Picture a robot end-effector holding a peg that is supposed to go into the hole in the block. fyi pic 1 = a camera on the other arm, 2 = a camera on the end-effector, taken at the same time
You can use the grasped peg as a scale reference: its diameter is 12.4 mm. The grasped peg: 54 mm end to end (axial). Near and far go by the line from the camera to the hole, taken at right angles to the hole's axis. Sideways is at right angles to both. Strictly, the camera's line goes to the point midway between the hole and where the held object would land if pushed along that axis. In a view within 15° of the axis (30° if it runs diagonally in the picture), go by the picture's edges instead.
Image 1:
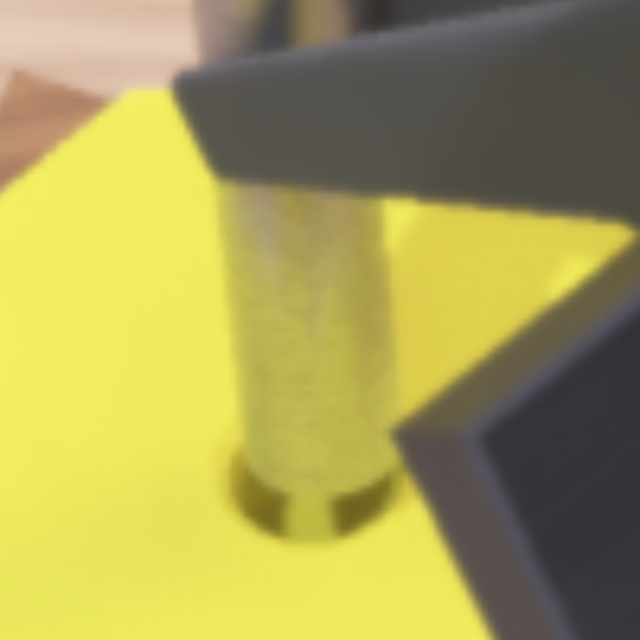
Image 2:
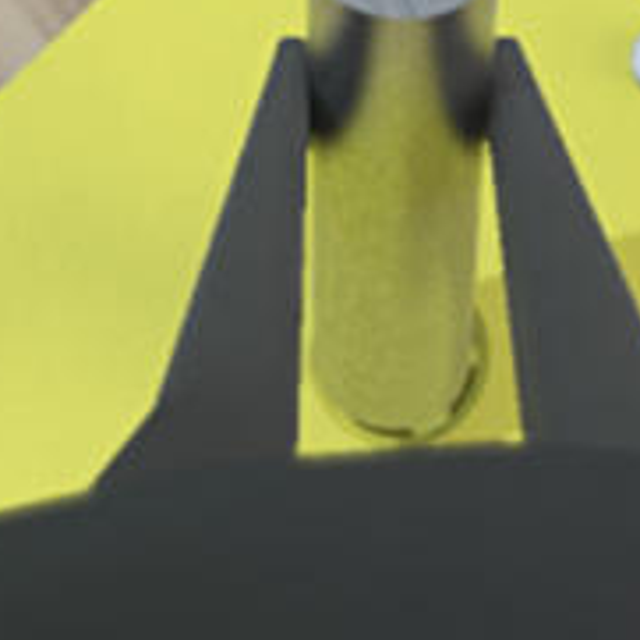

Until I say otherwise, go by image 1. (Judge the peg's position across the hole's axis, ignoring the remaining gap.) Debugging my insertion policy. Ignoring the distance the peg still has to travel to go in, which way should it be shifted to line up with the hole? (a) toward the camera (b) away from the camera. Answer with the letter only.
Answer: b
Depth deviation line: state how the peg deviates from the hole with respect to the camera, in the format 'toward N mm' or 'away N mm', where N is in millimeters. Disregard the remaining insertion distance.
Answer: toward 1.0 mm
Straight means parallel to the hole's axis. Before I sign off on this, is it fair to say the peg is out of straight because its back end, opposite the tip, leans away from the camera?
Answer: Yes
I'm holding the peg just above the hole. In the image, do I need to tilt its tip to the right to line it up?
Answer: No
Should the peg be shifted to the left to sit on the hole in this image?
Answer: Yes
